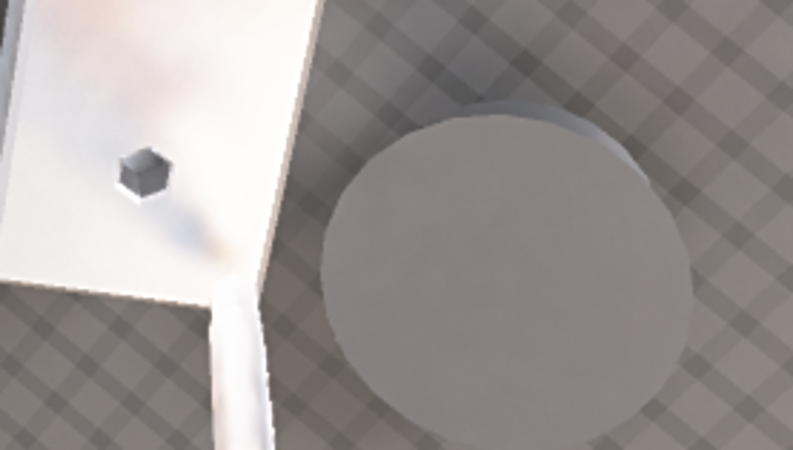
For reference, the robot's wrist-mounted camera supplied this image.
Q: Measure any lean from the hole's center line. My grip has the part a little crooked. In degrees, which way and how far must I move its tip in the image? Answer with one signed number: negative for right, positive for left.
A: 3°
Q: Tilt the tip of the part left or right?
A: Left
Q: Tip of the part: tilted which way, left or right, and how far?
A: 3° to the right
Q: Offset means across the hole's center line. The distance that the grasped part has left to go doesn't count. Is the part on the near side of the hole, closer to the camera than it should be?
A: No
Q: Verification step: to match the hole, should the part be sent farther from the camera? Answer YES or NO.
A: NO
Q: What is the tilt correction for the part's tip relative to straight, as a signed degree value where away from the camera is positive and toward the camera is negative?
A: -2°
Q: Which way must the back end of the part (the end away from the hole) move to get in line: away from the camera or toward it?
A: Away from the camera
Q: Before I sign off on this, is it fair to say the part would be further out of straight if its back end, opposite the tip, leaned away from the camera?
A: No
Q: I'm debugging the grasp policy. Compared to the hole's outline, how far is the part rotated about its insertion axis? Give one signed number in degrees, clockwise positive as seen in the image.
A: -9°
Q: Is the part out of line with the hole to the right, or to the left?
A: right
